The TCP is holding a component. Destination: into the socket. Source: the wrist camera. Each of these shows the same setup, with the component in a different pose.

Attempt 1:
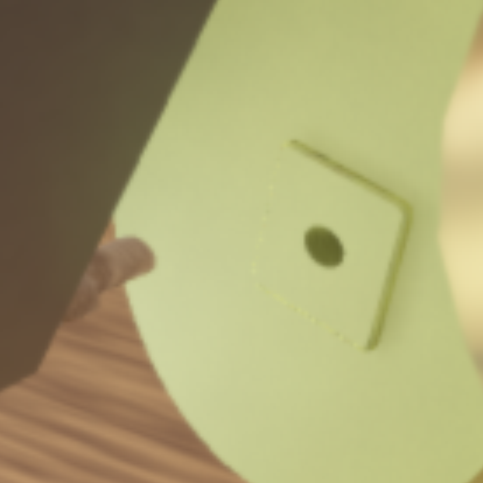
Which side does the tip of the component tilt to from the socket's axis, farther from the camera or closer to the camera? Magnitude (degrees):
Closer, 3°
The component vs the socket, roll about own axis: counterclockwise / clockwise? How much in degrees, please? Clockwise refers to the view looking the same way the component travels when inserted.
0°
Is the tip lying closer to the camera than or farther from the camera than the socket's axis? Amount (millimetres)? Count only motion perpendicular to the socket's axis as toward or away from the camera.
Closer, 2.1 mm
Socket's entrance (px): (323, 246)
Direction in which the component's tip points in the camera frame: [0.78, -0.40, 0.48]

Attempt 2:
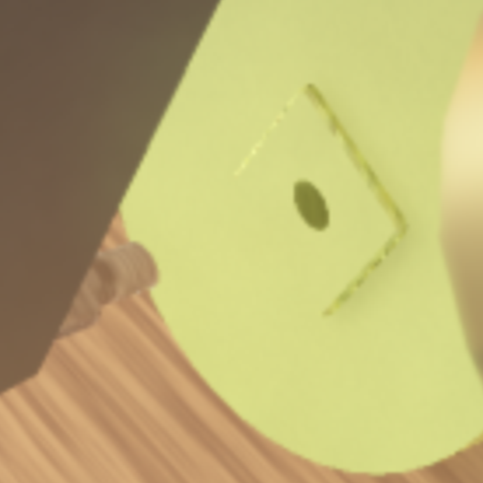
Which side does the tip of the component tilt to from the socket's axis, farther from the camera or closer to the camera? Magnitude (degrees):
0°
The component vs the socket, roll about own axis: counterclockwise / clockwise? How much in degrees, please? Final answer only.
0°
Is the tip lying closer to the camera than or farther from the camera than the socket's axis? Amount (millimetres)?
0.0 mm
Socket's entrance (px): (311, 205)
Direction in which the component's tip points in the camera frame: [0.80, -0.35, 0.48]

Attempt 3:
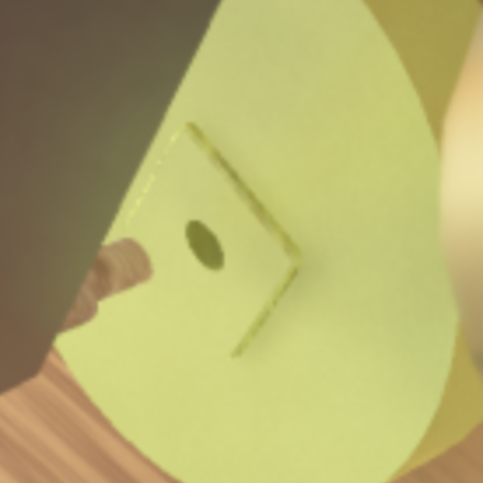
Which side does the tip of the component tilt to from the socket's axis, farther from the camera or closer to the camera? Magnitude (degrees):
Farther, 1°
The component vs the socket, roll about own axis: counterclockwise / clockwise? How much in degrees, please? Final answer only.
Clockwise, 1°
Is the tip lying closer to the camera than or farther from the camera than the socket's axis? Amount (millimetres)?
Farther, 1.8 mm
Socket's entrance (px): (204, 245)
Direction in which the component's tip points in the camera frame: [0.78, -0.38, 0.50]

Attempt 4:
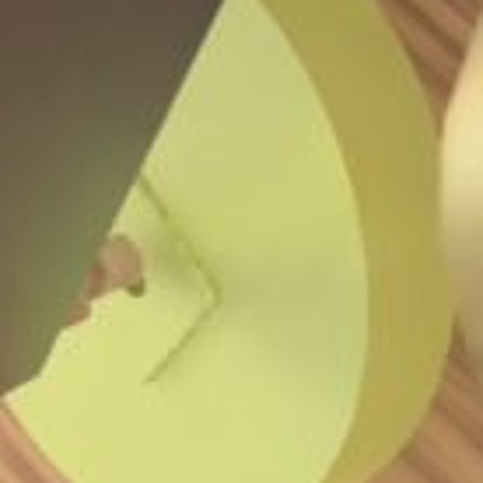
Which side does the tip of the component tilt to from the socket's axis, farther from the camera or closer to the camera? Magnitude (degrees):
Farther, 4°
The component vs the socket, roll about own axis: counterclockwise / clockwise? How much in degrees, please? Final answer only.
Clockwise, 13°
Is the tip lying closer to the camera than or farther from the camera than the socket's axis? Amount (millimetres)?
Closer, 3.0 mm
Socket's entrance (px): (127, 272)
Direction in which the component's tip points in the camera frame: [0.74, -0.39, 0.55]

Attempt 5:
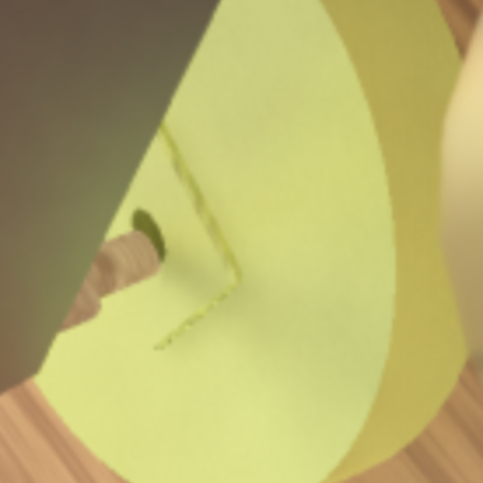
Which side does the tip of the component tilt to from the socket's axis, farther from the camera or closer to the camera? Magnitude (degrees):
Closer, 2°
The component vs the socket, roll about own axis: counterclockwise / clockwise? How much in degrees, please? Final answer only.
Counterclockwise, 8°
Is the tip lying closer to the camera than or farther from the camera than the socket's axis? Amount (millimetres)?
Closer, 0.4 mm
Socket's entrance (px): (148, 236)
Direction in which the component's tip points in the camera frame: [0.81, -0.40, 0.44]

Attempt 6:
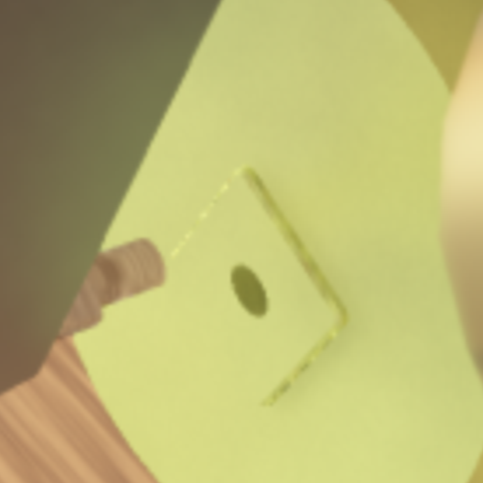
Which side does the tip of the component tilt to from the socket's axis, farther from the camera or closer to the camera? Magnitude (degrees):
Closer, 5°
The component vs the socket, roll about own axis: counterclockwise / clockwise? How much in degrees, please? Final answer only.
Clockwise, 7°
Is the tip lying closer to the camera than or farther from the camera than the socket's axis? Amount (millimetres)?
Farther, 2.2 mm
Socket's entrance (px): (249, 290)
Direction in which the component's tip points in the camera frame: [0.84, -0.36, 0.41]

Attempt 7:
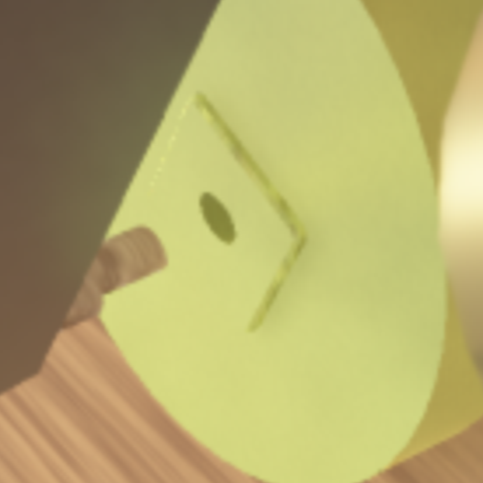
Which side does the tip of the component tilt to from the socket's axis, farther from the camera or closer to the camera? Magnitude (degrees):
0°
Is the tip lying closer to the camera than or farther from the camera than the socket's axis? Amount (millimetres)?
Closer, 0.1 mm
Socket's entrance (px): (217, 218)
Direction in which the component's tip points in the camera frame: [0.84, -0.41, 0.36]

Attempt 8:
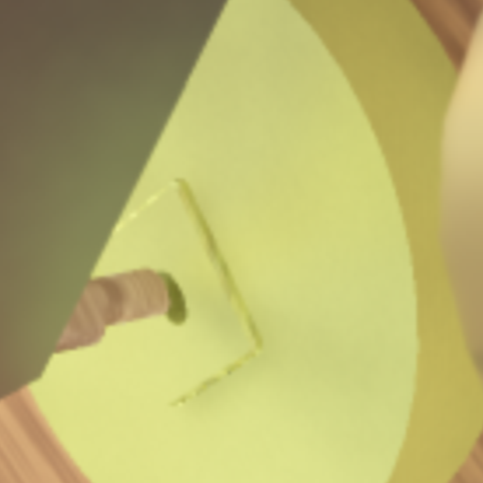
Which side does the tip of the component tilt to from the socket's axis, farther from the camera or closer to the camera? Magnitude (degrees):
Closer, 1°
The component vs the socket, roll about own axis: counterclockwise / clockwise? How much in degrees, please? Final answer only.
Counterclockwise, 12°
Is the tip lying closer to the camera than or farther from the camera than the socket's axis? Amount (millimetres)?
Closer, 1.8 mm
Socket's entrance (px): (170, 298)
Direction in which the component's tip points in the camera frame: [0.85, -0.24, 0.47]
